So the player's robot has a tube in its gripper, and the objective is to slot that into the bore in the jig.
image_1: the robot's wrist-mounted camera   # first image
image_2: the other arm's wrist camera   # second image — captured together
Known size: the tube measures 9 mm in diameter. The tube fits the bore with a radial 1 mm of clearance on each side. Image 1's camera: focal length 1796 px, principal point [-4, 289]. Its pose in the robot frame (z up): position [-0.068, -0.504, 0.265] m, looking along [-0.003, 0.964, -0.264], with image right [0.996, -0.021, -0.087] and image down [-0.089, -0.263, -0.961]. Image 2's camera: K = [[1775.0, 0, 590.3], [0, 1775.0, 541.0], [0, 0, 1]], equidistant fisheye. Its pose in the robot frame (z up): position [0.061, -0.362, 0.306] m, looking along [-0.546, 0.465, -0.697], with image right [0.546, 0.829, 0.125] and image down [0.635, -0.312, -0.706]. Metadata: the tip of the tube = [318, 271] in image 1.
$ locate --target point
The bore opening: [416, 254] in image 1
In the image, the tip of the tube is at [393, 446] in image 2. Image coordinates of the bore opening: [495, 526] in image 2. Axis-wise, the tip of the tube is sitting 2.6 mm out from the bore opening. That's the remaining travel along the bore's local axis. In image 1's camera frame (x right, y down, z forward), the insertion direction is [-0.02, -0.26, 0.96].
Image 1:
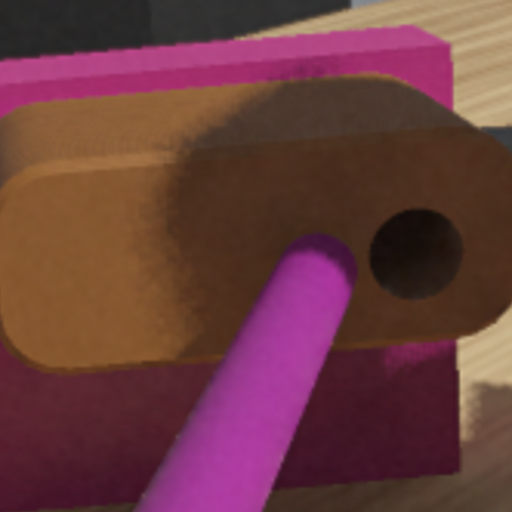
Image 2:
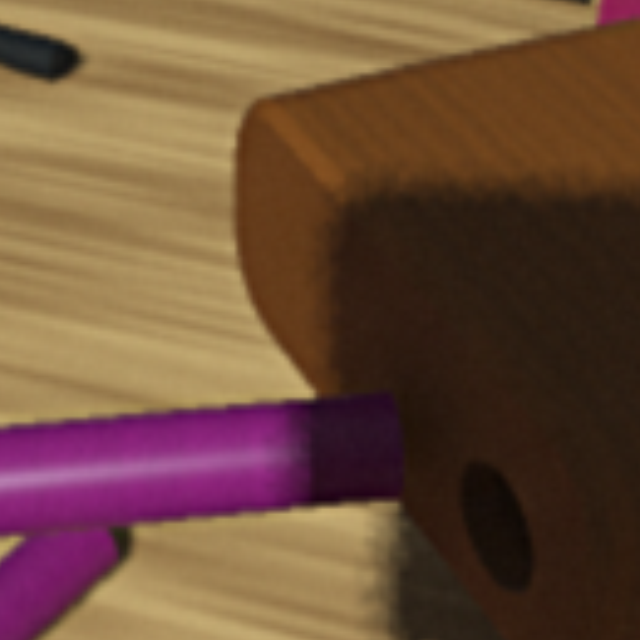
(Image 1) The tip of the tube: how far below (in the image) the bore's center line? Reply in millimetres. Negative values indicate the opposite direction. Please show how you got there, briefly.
Leading end at [318, 271], bore at [416, 254]
Gap along the axis ≈ 2.6 mm
Pushed straight in, it lands at [313, 265]
Its miss has a component of 10.3 px toward the bottom of the picture
Scale that way ≈ 8.35 px/mm
Offset = 10.3 / 8.35 = 1.2 mm
Answer: 1.2

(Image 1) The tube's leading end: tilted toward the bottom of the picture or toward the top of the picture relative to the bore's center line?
Up

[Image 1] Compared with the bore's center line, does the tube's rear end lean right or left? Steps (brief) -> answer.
Leading end at [318, 271]
50 mm back along its center line: [243, 422]
If it were straight, that would be at [427, 414]
The difference has a component of 178.0 px left
At about 11.22 px/mm, that's 178.0 / 11.22 = 15.9 mm
Its rear end leans asin(15.9 / 50) = 19° that way, so its leading end points right
Answer: Left

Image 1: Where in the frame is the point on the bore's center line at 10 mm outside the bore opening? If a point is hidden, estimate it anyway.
[438, 276]

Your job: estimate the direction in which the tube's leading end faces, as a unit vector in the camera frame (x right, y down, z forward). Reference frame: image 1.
[0.30, -0.28, 0.91]

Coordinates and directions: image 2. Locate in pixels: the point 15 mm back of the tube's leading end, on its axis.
[209, 462]

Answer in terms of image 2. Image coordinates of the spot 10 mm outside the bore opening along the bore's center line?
[383, 567]

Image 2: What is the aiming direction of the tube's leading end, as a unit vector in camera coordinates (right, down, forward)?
[0.96, -0.10, 0.26]

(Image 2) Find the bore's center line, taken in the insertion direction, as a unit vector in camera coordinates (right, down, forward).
[0.83, -0.31, 0.46]

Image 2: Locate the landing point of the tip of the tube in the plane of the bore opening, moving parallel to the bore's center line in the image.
[420, 436]
